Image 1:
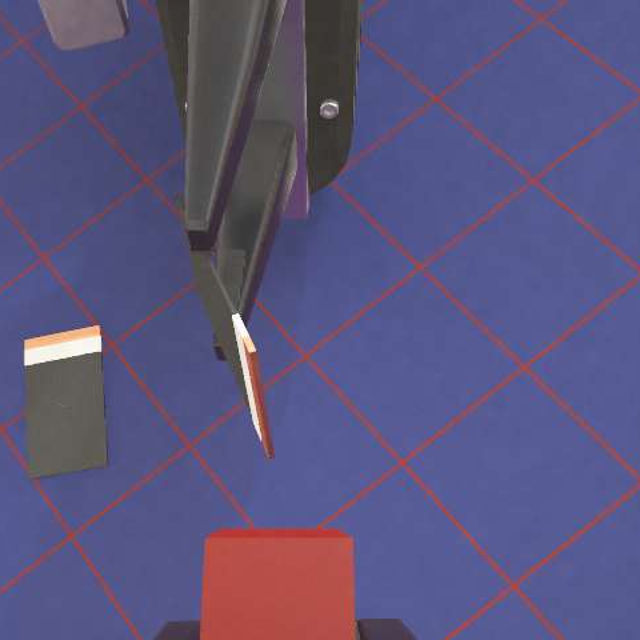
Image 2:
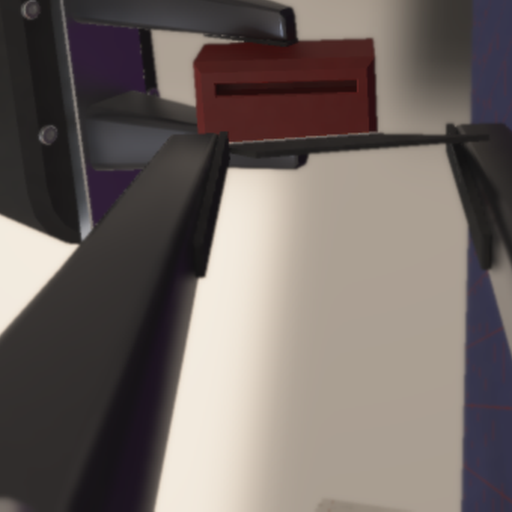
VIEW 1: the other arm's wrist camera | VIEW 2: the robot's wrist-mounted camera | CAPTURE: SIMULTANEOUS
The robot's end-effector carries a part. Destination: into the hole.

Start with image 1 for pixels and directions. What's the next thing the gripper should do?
Tilt the part's tail end 19° right and 18° closer to the camera, pivoting on its tip. Shift the part 2.8 mm closer to the camera. Then guide it straight in.
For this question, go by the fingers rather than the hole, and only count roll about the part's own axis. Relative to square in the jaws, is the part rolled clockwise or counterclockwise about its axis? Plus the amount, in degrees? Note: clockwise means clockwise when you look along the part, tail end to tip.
counterclockwise, 2°
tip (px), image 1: (263, 409)
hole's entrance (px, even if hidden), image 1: (258, 561)
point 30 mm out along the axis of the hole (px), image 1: (262, 393)
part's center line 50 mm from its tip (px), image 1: (191, 253)
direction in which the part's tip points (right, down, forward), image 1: [0.30, 0.74, -0.61]
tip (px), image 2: (289, 141)
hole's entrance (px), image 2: (286, 88)
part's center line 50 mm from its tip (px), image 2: (371, 145)
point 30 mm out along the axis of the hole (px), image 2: (273, 145)
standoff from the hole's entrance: 28.3 mm
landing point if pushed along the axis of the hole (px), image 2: (299, 88)
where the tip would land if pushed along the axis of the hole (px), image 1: (259, 565)
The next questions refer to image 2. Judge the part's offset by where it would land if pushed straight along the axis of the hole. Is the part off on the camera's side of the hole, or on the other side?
the camera's side
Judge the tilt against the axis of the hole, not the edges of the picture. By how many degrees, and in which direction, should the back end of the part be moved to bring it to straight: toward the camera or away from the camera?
24°, away from the camera
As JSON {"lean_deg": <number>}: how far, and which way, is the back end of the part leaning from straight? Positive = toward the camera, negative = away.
{"lean_deg": 24}
